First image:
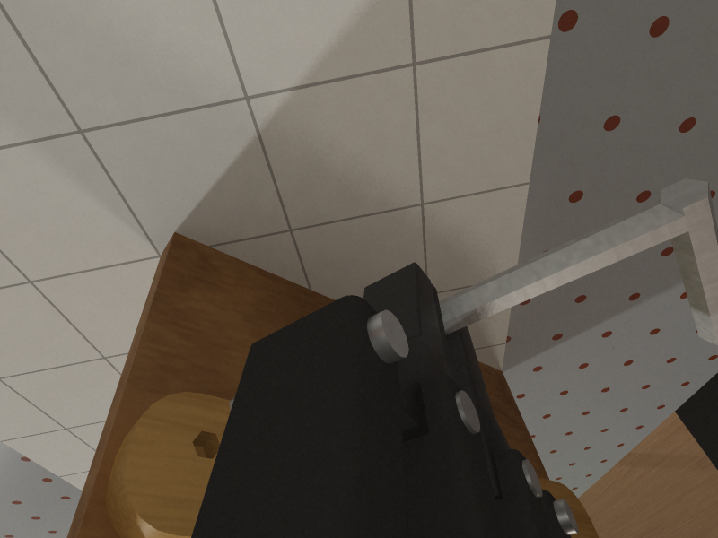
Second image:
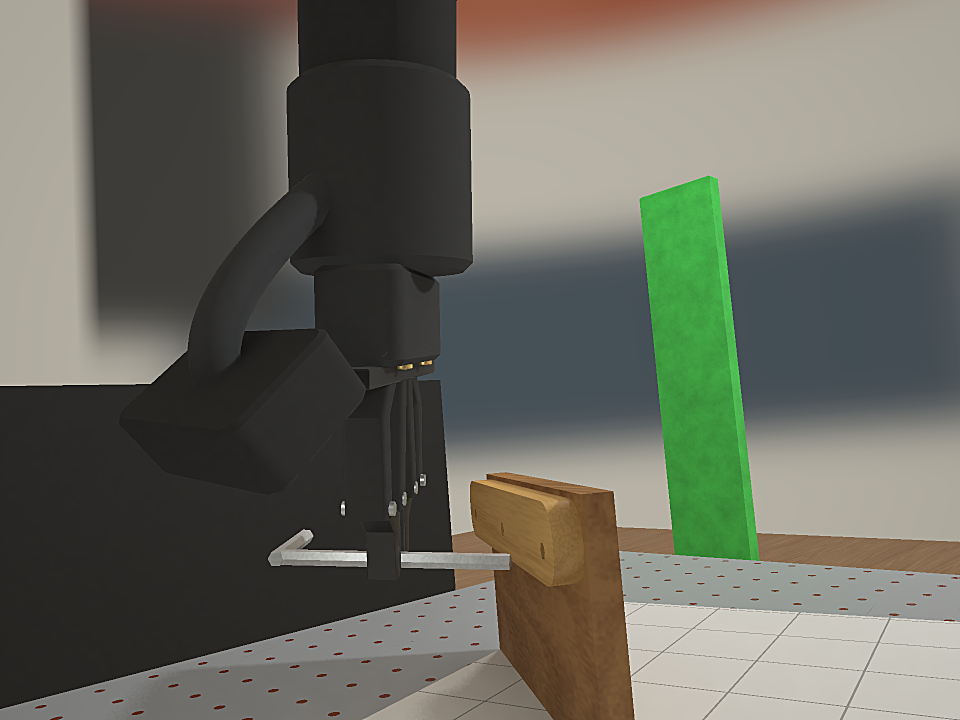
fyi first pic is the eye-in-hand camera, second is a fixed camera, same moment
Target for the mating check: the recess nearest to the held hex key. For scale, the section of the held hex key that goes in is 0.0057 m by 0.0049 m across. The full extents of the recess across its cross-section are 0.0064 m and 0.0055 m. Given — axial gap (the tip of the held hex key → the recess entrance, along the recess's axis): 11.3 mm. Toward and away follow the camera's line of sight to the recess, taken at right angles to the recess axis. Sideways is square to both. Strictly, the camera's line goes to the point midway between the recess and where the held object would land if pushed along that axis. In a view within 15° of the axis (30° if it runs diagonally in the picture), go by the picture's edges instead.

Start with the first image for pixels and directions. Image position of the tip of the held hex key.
[237, 408]
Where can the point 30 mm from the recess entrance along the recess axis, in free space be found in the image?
[279, 371]
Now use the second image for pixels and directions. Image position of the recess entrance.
[542, 550]
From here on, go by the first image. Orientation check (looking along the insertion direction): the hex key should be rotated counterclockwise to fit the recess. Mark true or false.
True
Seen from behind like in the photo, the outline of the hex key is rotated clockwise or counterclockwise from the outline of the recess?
clockwise
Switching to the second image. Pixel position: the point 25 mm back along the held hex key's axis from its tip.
[439, 560]
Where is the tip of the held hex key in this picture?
[510, 561]
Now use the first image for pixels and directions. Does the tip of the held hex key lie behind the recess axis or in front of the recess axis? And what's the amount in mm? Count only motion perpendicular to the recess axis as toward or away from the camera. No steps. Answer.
3 mm behind
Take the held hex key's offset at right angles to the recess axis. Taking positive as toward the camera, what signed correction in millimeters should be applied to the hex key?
+3 mm
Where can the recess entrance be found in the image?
[207, 444]
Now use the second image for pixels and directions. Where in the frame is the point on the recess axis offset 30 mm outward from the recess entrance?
[457, 560]
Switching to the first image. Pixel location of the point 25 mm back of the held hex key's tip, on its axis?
[334, 365]
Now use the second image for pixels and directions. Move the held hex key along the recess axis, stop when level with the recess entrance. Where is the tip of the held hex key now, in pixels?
[542, 558]
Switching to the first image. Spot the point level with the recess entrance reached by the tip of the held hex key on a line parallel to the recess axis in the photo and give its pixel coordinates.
[213, 433]
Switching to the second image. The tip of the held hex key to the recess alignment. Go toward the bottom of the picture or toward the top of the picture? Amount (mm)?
3 mm up
